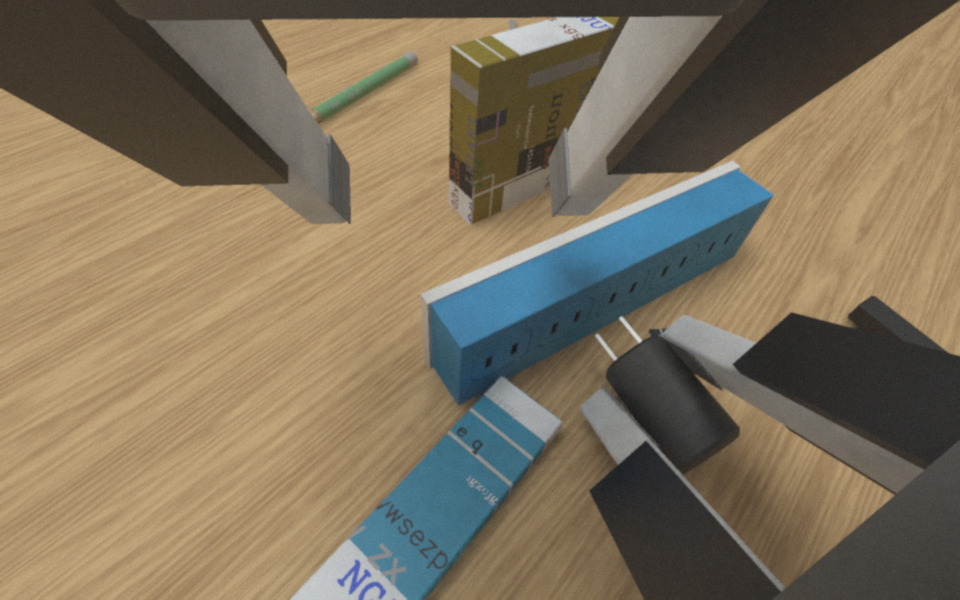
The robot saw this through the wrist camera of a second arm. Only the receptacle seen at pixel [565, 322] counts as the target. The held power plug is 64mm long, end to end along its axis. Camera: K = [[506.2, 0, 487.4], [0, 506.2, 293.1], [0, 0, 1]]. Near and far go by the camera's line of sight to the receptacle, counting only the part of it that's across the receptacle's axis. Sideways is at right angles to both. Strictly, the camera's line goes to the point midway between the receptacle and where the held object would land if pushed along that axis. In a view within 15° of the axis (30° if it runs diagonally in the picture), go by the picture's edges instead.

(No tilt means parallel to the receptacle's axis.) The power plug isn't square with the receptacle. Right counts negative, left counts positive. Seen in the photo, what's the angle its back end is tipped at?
4.1°
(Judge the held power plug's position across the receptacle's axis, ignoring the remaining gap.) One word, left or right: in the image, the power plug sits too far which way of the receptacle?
right
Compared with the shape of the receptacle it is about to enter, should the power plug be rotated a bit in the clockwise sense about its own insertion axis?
Yes
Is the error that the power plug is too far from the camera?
Yes
